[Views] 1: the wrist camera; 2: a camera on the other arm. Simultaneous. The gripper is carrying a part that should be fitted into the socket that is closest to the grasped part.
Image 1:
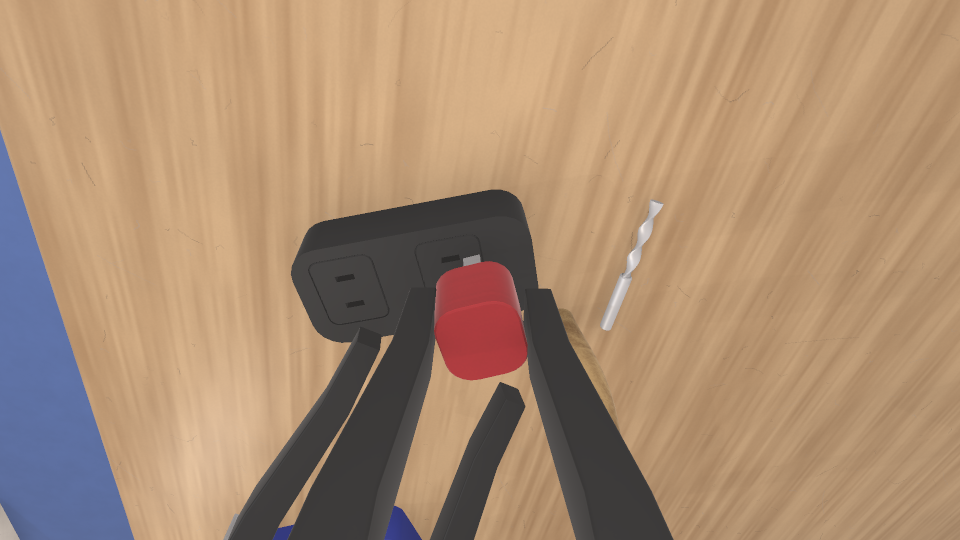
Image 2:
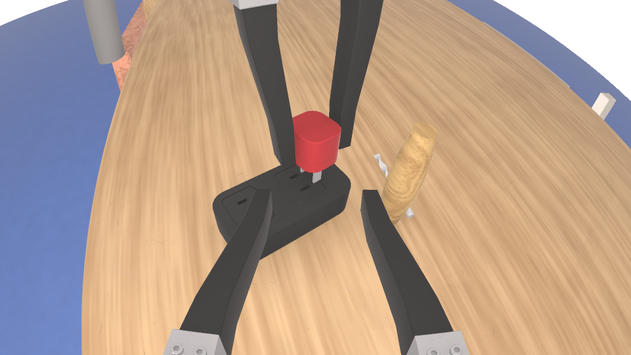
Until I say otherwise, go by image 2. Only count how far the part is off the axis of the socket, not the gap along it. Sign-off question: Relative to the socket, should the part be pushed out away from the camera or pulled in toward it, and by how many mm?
In toward the camera, 5.4 mm
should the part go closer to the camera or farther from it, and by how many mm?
closer to the camera, 5.4 mm
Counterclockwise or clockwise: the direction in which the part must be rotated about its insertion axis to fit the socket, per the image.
clockwise
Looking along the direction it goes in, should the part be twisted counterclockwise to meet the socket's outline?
No.
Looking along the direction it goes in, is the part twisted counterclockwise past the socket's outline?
Yes.
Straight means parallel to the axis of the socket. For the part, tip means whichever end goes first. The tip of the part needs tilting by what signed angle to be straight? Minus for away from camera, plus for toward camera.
-2°
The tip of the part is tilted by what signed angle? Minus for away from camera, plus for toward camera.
+2°
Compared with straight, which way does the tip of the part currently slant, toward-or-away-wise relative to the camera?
Toward the camera
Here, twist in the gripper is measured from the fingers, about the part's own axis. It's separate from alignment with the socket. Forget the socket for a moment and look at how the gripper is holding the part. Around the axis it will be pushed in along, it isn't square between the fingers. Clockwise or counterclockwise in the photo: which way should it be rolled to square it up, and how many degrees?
clockwise, 15 degrees
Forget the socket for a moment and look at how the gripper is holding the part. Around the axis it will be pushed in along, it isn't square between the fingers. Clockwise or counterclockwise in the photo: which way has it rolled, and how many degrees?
counterclockwise, 15 degrees
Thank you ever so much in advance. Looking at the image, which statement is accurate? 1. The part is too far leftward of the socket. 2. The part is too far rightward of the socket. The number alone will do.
2
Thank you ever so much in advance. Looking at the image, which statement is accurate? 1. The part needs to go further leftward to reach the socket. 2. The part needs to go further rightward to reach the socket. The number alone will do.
1
